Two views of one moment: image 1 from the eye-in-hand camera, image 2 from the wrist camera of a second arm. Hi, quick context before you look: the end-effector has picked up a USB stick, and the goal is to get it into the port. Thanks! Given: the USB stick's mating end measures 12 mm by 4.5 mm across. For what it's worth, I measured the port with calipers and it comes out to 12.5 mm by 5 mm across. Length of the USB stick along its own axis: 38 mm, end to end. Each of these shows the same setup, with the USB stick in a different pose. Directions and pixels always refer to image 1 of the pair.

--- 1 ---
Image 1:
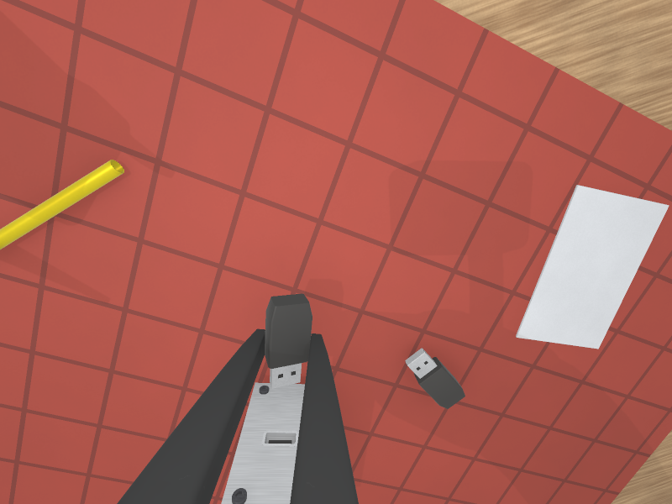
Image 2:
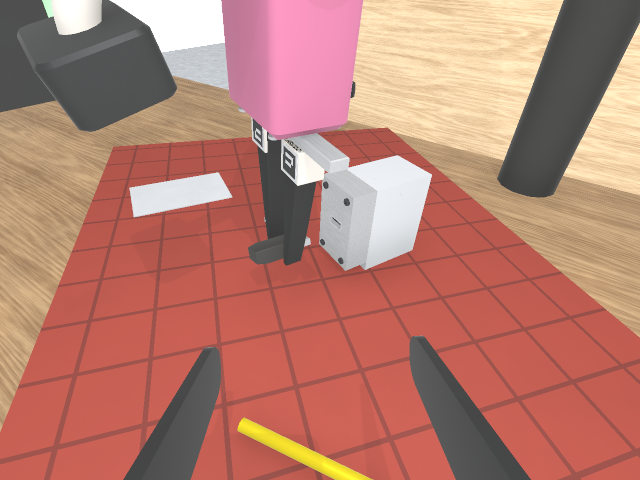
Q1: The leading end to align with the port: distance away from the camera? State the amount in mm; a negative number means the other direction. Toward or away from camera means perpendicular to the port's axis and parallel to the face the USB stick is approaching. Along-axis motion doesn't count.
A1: -6.0
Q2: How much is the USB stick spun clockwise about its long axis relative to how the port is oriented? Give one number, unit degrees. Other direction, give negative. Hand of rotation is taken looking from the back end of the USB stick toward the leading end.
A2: -19
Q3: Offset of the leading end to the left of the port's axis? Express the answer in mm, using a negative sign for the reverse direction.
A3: -0.3

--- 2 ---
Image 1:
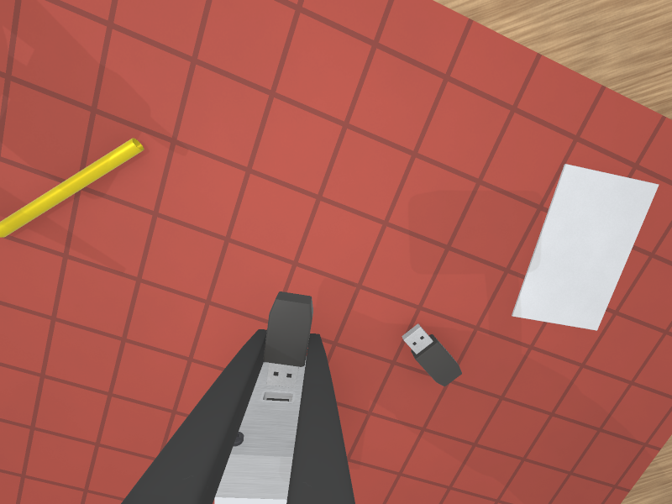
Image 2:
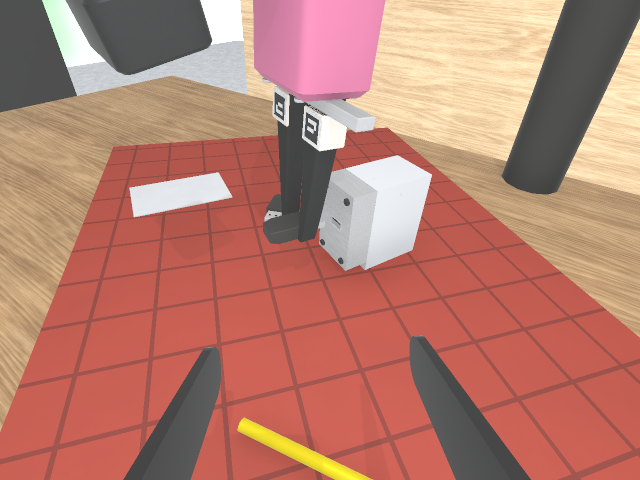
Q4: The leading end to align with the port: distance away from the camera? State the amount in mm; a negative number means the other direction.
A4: 5.1
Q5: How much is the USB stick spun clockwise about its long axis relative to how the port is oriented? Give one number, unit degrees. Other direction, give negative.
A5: 1
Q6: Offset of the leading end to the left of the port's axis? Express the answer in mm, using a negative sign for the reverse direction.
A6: -1.1

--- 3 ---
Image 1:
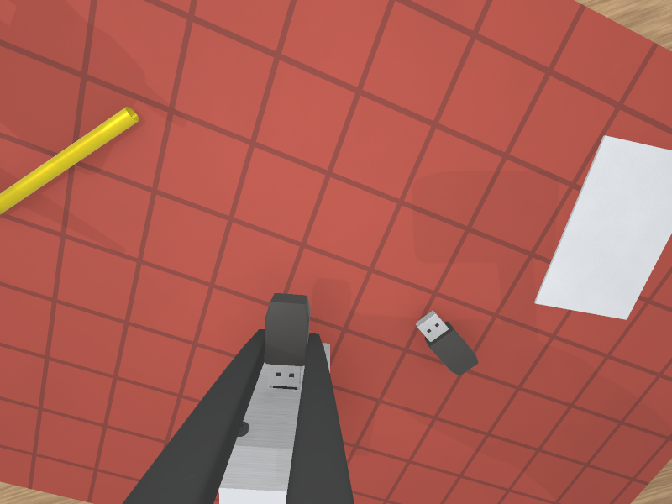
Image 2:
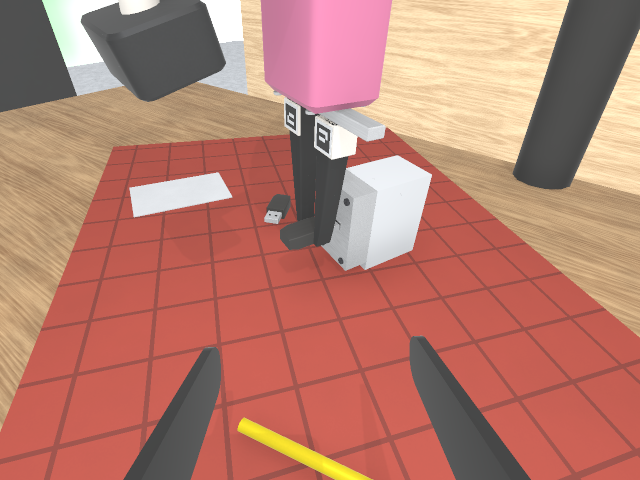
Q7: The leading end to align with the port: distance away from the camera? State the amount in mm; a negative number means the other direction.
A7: -0.1
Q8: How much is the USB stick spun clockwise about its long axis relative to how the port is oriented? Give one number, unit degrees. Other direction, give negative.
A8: 0
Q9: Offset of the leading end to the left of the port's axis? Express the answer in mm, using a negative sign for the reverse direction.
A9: 0.0
